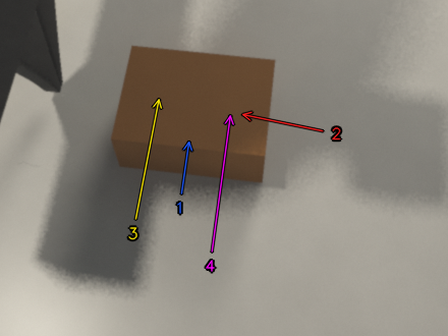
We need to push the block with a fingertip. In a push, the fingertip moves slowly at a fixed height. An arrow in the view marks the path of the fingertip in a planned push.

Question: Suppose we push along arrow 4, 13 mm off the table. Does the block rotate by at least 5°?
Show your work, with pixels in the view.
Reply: The push goes from (211, 251) to (230, 116).
In the view, it goes mostly up.
The center of mass is at (196, 113).
The push's line passes right of the center of mass.
Pushing up, right of the center of mass, turns it counterclockwise.
Answer: Yes.
